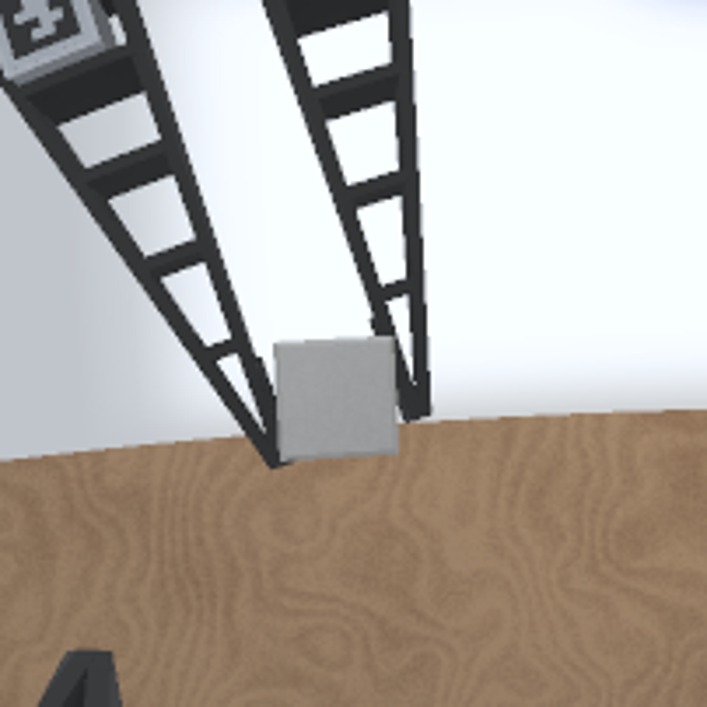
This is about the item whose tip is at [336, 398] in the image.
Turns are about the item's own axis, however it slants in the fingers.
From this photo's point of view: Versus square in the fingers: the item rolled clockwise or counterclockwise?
Clockwise
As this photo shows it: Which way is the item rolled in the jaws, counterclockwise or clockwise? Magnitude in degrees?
Clockwise, 16°
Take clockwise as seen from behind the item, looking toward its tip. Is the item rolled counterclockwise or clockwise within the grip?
Counterclockwise
